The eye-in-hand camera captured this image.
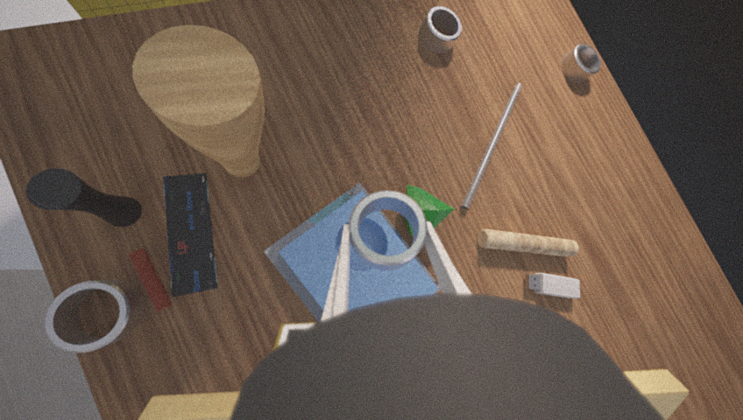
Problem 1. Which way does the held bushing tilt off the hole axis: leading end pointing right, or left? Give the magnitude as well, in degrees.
Right, 14 degrees
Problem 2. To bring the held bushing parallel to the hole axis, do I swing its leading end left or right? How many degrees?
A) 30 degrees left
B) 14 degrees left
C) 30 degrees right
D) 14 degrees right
B
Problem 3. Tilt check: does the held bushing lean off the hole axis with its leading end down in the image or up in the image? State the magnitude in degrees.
Down, 9 degrees
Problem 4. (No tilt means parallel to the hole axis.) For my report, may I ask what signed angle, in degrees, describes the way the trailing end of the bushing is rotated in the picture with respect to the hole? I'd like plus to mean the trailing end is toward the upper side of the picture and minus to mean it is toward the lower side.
+9°
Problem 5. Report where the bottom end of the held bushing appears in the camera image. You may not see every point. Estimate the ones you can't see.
(385, 235)
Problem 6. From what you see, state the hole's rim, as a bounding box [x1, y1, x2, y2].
[335, 217, 387, 271]
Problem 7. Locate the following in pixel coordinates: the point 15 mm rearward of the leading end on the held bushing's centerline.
(388, 226)
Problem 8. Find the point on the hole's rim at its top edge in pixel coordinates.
(362, 217)
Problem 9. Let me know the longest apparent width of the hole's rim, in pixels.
54 px
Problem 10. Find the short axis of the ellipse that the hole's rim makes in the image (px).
52 px
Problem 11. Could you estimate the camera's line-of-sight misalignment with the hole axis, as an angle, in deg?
14 degrees
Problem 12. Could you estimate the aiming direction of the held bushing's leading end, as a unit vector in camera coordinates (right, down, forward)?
[-0.02, 0.35, 0.94]
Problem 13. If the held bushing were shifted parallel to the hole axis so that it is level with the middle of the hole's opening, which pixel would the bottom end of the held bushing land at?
(362, 243)
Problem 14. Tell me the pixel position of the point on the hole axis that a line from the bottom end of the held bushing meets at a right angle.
(385, 235)
